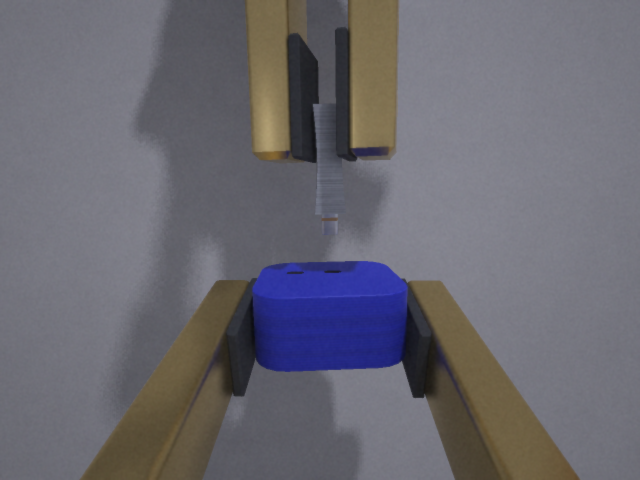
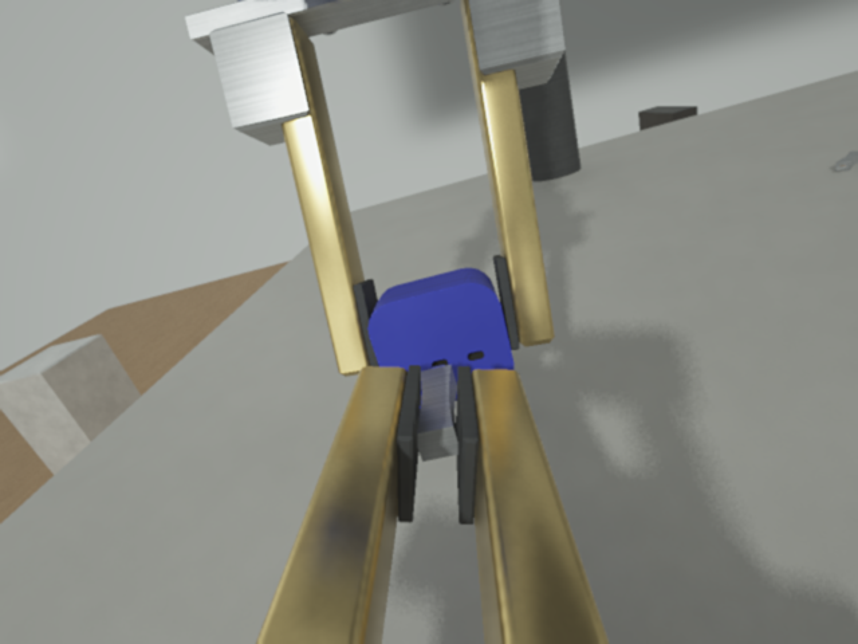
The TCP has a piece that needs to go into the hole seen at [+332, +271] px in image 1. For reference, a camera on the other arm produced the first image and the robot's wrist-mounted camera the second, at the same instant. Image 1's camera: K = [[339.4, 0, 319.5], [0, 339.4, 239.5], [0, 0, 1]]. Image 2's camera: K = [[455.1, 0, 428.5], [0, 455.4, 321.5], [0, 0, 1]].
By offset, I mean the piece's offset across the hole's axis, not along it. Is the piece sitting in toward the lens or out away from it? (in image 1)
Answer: in
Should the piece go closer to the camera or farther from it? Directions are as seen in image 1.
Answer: Farther
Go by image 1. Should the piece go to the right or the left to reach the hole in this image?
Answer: The right
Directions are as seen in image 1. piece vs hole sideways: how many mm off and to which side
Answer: 0.6 mm, left
